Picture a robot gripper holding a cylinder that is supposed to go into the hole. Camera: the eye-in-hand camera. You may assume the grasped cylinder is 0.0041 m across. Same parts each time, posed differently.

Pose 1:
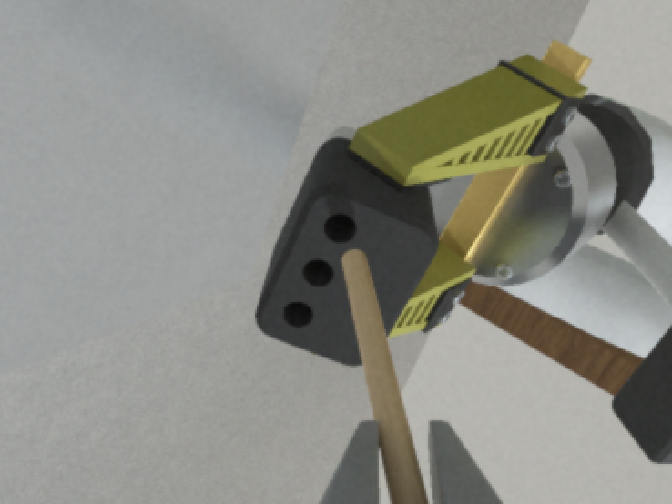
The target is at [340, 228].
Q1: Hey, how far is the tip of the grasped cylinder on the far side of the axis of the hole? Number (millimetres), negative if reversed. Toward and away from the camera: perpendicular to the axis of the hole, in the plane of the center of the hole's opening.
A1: 1.2

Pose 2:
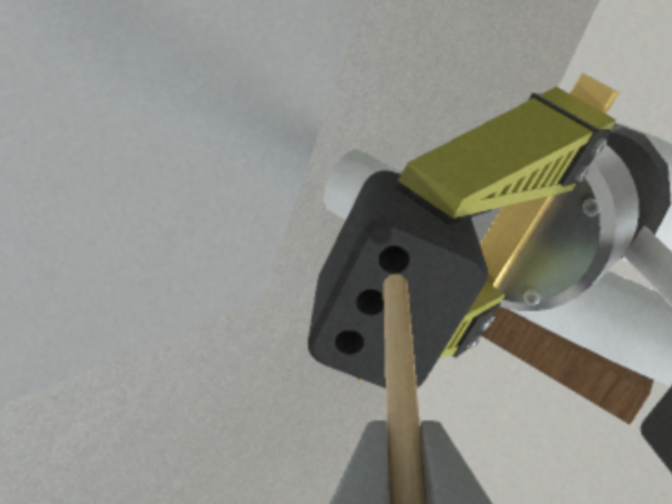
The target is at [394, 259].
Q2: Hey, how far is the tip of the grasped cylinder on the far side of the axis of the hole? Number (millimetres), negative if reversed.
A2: 0.0

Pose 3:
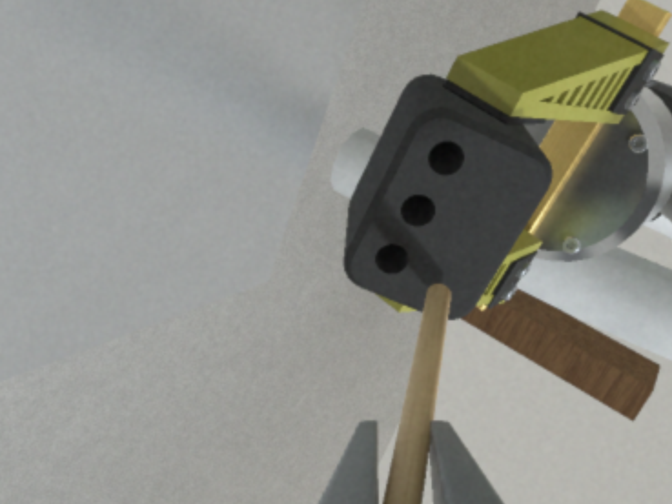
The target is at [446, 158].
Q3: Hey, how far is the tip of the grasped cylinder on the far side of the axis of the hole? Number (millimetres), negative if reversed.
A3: 22.4

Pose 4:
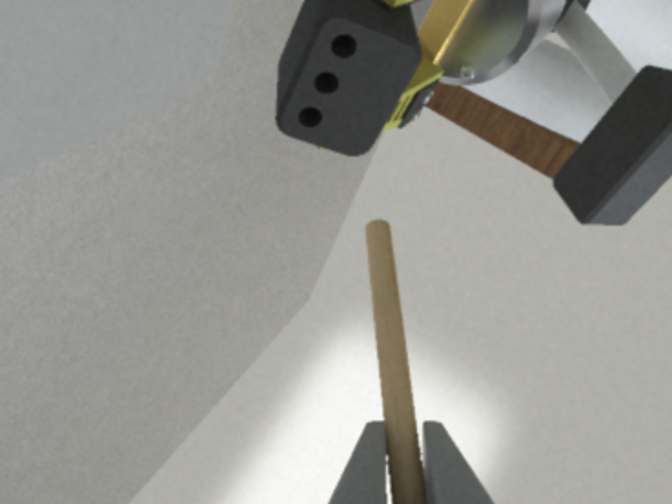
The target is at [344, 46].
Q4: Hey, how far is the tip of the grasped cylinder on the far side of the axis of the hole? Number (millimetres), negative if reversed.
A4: 1.2
